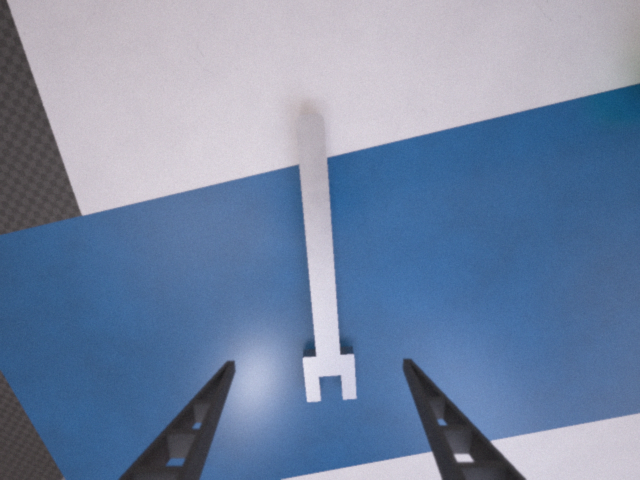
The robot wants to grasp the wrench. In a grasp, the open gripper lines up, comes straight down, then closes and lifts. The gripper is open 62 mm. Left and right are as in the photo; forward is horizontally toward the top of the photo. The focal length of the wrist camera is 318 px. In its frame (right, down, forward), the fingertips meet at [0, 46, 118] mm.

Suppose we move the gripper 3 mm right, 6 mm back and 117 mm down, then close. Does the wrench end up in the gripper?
Yes.

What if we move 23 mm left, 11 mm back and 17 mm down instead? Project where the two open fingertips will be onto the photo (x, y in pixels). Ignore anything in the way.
[194, 362] and [338, 360]

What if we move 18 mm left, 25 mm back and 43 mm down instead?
[224, 353] and [343, 352]

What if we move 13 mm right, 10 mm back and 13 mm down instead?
[276, 366] and [424, 364]

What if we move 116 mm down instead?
[275, 260] and [360, 259]

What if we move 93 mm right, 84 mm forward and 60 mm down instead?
[447, 135] and [575, 134]

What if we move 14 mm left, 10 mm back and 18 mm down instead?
[214, 359] and [357, 357]

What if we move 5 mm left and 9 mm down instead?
[228, 351] and [384, 349]

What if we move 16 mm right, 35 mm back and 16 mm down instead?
[284, 408] and [422, 406]
